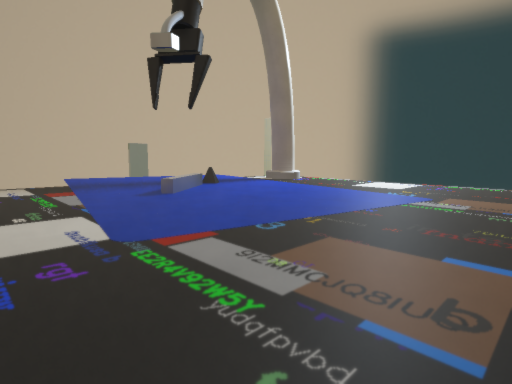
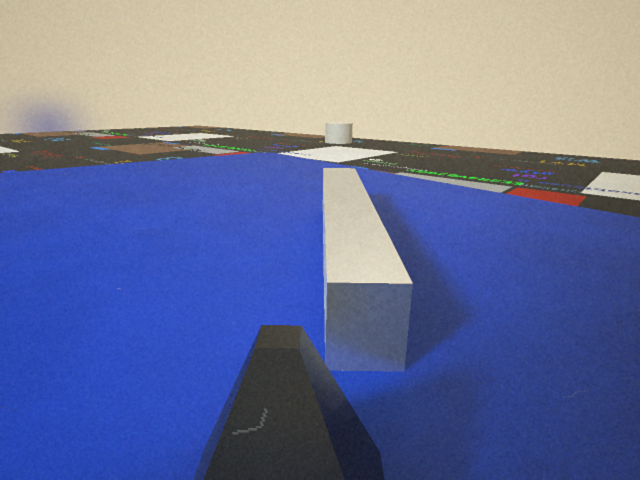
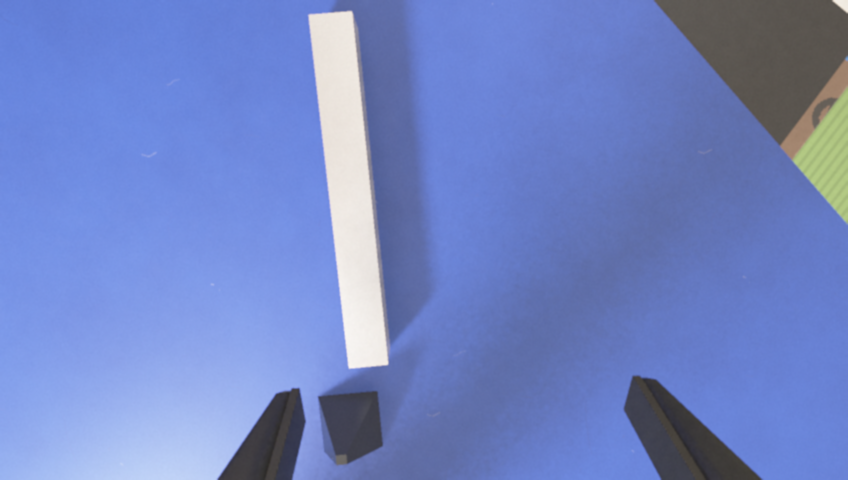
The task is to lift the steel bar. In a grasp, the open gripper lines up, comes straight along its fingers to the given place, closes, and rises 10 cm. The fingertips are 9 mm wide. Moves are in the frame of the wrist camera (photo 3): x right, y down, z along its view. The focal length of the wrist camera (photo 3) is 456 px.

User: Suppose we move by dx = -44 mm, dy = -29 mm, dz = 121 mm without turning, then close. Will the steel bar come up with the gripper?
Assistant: Yes.

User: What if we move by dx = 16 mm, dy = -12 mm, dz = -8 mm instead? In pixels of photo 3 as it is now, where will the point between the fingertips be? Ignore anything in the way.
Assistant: (562, 343)

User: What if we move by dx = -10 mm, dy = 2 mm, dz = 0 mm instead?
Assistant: (416, 409)

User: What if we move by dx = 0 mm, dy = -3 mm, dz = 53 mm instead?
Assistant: (450, 327)

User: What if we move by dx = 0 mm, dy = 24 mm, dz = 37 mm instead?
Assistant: (454, 438)

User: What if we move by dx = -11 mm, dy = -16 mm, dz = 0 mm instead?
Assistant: (410, 314)

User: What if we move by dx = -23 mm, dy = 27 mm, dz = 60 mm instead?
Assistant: (379, 417)

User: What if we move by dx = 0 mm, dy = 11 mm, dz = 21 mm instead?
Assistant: (458, 415)
